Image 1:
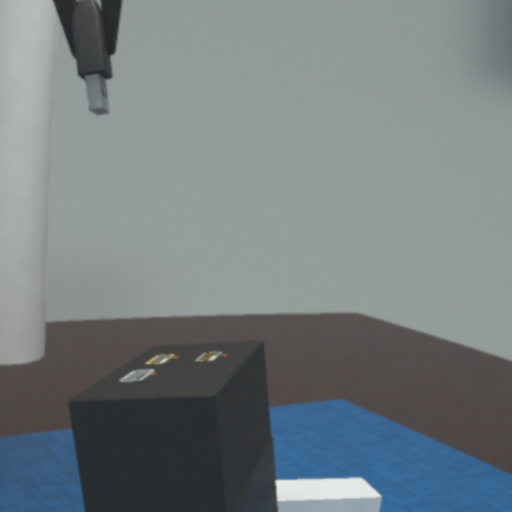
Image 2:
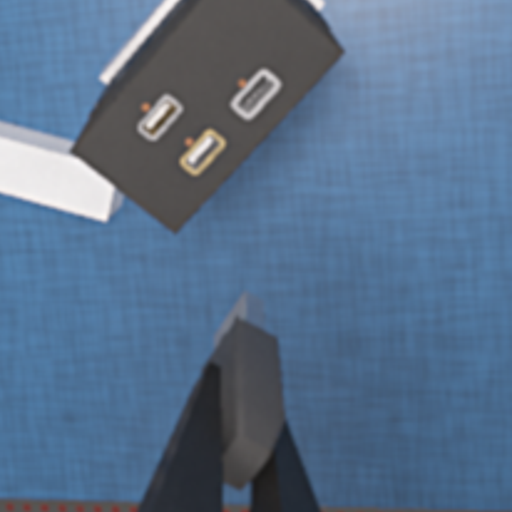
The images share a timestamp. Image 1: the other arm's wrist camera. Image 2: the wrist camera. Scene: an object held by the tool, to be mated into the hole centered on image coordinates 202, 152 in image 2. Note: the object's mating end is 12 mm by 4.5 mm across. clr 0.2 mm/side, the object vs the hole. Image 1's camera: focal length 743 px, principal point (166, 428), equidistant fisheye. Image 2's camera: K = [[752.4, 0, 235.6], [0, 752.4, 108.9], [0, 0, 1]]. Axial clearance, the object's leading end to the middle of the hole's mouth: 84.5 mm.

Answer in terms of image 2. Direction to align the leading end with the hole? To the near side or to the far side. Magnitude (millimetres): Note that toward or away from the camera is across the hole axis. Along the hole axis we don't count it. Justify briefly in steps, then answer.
Image 2: leading end at (239, 317), hole at (202, 152)
Image 1: leading end at (99, 112), hole at (160, 359)
Let g be the gap along the axis, d the offset away from image 2's camera, and s the offset to the right in image 2
s ≈ 10.0 mm
In image 2 it looks 31.7 mm out along the axis: 0.34 g + 0.94 d - 0.06 s = 31.7
In image 1 it looks 83.0 mm out along the axis: 0.98 g + 0.17 d - 0.06 s = 83.0
Solving: g = 84.7 mm, d = 3.7 mm
Answer: 3.7 mm to the near side

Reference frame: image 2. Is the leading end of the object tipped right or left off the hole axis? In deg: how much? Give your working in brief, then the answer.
Leading end at (239, 317)
30 mm back along its center line: (239, 423)
If it were straight, that would be at (242, 422)
The difference has a component of 2.0 px left
At about 6.3 px/mm, that's 2.0 / 6.3 = 0.3 mm
Its rear end leans asin(0.3 / 30) = 1° that way, so its leading end points right
Answer: 1 deg right

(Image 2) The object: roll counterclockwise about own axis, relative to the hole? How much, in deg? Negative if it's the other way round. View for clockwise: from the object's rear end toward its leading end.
10

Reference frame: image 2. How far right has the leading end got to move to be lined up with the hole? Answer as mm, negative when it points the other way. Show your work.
Leading end at (239, 317), hole at (202, 152)
Gap along the axis ≈ 84.5 mm
Pushed straight in, it lands at (235, 164)
Its miss has a component of 32.8 px right
Scale that way ≈ 3.3 px/mm
Offset = 32.8 / 3.3 = 9.9 mm
Answer: -9.9

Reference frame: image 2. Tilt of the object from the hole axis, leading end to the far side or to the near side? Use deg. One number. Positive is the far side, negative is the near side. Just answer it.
0
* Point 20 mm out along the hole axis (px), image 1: (153, 300)
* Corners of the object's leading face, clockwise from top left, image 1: (88, 110), (102, 108), (109, 113), (96, 115)
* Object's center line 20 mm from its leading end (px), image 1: (93, 54)
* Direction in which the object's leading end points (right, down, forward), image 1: [0.10, 0.96, 0.26]
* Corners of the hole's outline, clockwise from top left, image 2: (209, 133), (222, 143), (195, 171), (183, 162)
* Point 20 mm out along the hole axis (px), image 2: (200, 177)
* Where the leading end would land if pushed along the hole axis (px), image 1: (129, 362)

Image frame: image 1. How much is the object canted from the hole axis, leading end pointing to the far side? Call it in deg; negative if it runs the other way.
0
